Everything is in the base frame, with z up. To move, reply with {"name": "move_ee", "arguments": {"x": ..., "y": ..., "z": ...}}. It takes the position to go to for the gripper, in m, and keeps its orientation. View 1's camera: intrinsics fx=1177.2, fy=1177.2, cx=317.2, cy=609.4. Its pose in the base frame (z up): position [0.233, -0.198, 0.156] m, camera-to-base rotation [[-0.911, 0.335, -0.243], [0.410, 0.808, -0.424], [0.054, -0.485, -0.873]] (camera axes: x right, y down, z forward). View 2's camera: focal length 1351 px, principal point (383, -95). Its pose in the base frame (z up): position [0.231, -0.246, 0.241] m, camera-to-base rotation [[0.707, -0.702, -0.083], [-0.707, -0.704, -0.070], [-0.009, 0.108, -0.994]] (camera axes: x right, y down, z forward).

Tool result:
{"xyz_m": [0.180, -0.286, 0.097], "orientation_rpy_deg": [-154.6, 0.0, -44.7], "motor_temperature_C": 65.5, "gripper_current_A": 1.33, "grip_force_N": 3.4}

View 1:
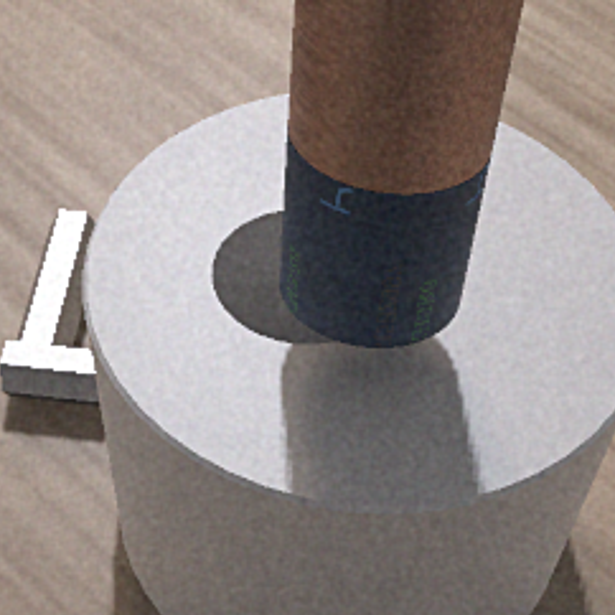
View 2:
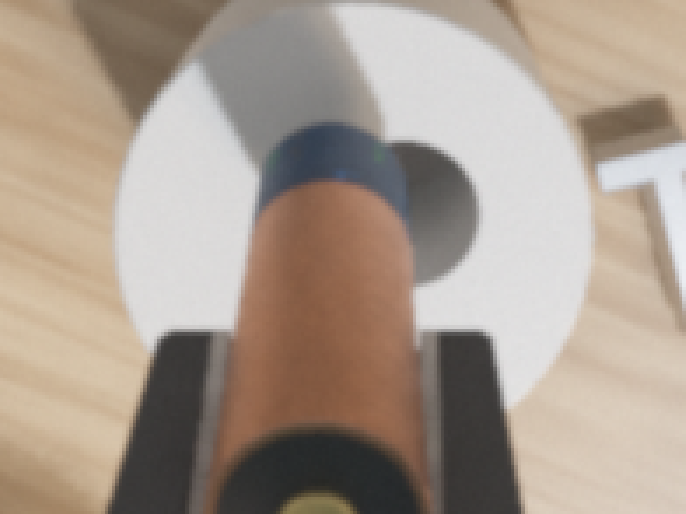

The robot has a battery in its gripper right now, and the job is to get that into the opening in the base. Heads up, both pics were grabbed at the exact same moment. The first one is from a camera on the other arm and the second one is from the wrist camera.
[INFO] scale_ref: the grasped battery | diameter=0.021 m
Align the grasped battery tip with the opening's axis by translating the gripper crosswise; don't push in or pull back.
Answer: {"name": "move_ee", "arguments": {"x": 0.183, "y": -0.297, "z": 0.097}}

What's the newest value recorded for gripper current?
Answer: 1.33 A

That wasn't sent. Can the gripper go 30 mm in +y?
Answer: {"name": "move_ee", "arguments": {"x": 0.180, "y": -0.256, "z": 0.097}}
